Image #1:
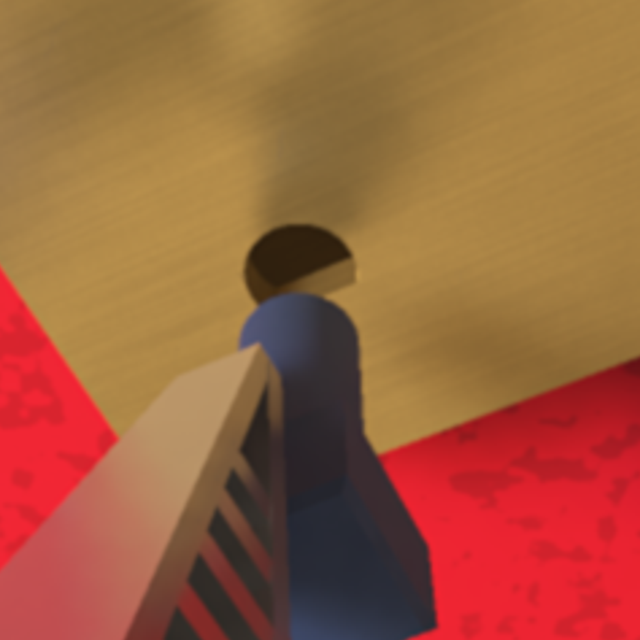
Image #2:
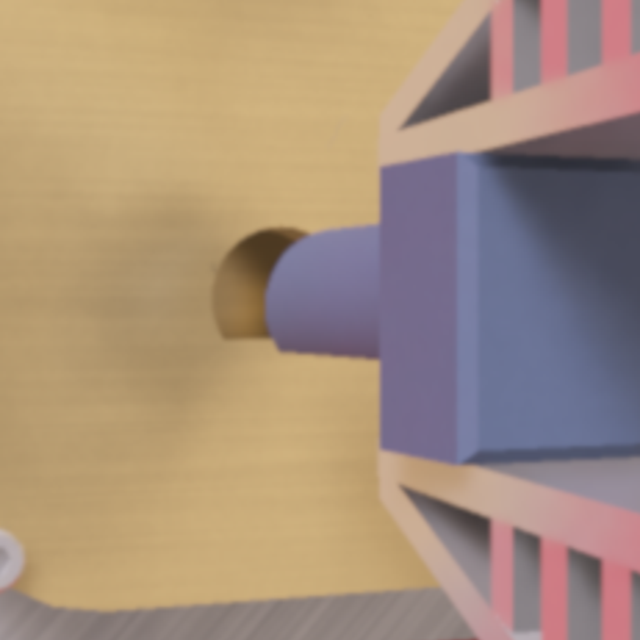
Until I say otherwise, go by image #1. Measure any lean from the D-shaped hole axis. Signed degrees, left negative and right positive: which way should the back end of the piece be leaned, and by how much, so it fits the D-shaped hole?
-2°

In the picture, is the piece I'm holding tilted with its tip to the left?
Yes
